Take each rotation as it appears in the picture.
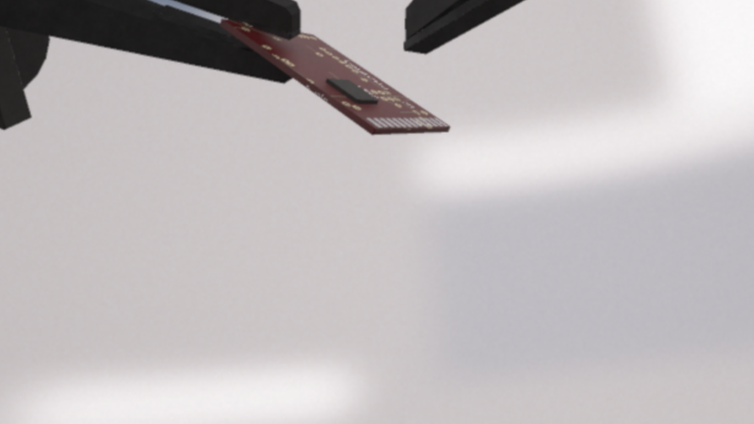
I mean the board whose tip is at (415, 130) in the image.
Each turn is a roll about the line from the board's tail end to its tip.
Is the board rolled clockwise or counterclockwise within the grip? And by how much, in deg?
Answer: clockwise, 18°
